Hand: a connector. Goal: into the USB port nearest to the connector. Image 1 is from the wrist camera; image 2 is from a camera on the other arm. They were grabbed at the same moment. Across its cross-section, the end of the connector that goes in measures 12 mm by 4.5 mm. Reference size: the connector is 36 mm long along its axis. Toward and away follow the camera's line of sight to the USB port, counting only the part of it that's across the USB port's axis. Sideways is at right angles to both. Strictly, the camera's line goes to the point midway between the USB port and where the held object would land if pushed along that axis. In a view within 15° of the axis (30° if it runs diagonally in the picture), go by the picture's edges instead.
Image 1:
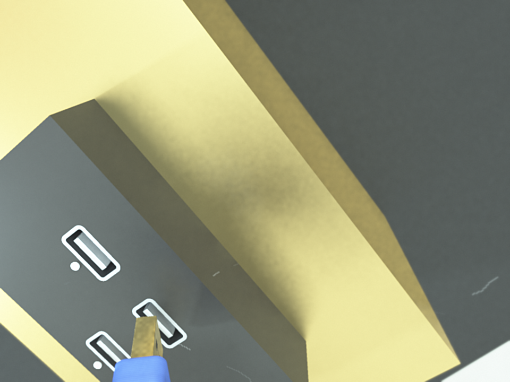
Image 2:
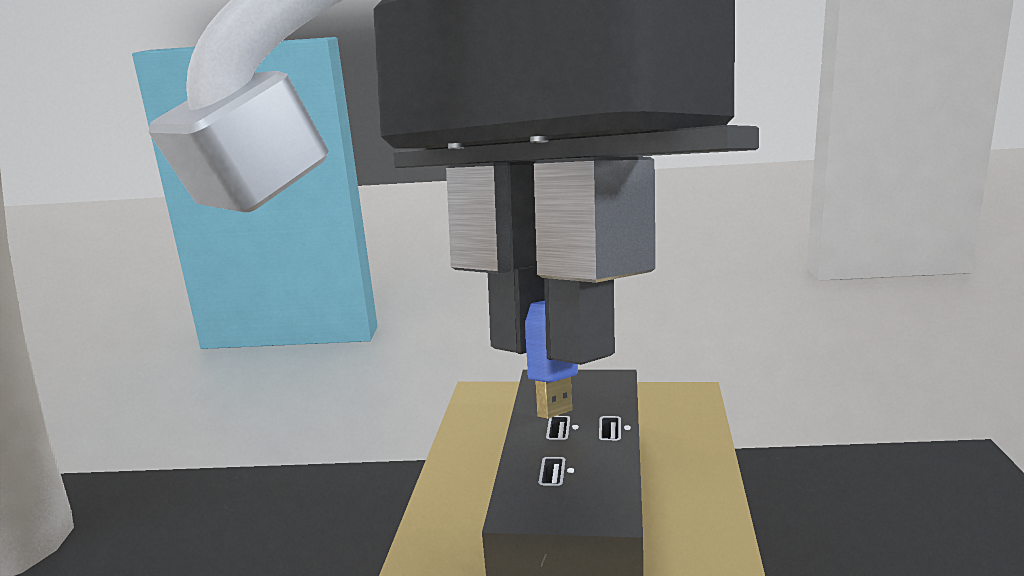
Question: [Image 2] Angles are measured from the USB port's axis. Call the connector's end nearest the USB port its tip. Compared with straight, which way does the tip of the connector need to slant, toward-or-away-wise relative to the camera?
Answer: Away from the camera
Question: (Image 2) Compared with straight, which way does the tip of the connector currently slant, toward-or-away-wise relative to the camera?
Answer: Toward the camera
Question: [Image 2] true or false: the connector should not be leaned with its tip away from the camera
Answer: false
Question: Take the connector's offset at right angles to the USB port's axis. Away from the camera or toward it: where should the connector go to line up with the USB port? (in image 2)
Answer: Away from it
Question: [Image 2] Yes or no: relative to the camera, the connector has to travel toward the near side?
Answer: No
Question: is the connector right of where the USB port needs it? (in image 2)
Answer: no
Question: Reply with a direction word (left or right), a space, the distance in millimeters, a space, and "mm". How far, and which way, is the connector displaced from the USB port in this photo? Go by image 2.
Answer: left 0.8 mm
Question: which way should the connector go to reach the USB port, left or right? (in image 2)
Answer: right
